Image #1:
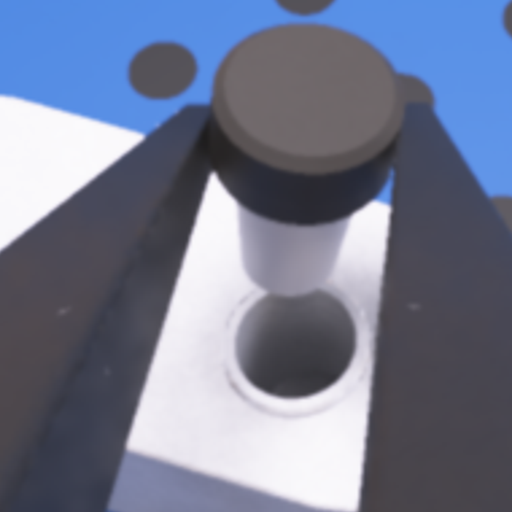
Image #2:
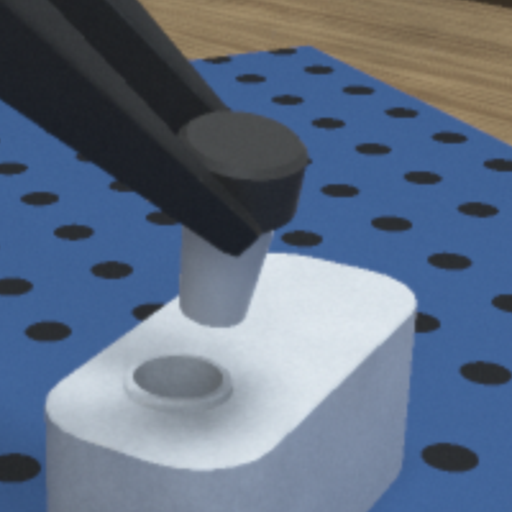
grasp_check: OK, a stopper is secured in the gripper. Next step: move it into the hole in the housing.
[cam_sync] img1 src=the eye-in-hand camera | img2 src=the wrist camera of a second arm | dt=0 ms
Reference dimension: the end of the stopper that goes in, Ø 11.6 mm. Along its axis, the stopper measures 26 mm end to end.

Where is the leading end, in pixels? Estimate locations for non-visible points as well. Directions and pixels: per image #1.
(288, 254)

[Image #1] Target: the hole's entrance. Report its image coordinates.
(295, 341)

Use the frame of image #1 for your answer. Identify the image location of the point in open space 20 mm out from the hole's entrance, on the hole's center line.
(277, 259)

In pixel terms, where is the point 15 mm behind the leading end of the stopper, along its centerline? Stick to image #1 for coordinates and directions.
(300, 163)

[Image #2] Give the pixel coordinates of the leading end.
(212, 307)

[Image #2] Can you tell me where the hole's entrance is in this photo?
(177, 376)

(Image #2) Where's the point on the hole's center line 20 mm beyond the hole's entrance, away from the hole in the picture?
(180, 242)

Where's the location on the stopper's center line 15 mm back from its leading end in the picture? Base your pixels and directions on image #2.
(230, 212)

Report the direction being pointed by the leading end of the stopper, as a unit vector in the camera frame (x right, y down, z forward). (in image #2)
[-0.07, 0.82, 0.56]

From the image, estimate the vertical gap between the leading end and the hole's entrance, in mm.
11.1

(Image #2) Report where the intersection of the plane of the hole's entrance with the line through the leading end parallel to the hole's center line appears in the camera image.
(210, 380)

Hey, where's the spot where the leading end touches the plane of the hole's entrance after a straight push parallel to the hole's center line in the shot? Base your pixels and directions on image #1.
(297, 299)

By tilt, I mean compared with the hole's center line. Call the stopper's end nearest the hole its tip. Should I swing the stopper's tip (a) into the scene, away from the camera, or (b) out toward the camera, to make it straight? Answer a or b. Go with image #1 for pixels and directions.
a

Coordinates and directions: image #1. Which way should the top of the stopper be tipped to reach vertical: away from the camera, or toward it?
toward

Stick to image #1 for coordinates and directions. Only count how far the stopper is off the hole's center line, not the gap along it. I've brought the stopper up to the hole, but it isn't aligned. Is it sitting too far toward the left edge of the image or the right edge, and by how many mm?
The right edge, 1.1 mm

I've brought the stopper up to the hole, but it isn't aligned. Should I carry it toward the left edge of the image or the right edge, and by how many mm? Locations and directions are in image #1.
The left edge, 1.1 mm

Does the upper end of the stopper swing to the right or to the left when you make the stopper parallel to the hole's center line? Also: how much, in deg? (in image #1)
10° left

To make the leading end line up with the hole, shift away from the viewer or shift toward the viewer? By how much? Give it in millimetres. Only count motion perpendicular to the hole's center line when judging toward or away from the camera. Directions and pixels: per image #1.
4.4 mm toward

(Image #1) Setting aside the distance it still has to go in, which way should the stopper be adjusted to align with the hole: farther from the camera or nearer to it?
Nearer
